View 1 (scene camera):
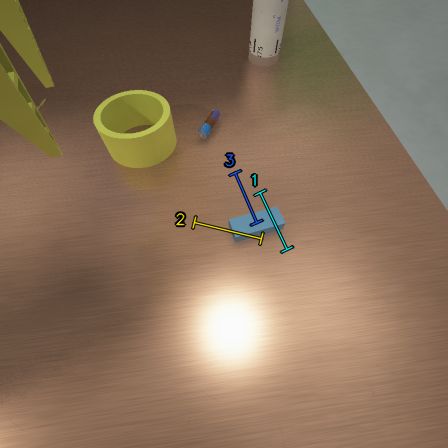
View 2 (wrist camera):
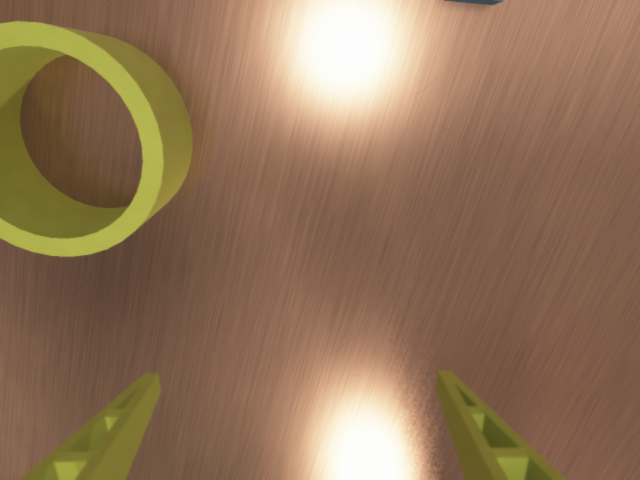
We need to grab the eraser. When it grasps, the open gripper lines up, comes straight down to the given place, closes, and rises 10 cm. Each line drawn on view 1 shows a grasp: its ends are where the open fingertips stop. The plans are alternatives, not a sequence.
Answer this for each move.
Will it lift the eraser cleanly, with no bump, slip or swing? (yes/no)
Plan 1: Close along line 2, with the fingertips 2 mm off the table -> no
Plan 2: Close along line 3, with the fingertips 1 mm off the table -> no
